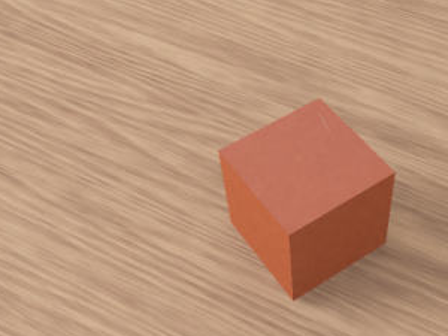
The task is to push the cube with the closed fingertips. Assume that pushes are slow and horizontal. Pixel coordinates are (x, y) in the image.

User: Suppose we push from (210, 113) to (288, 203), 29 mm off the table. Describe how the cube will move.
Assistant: It slides, and turns counterclockwise by about 25° (seen from above).
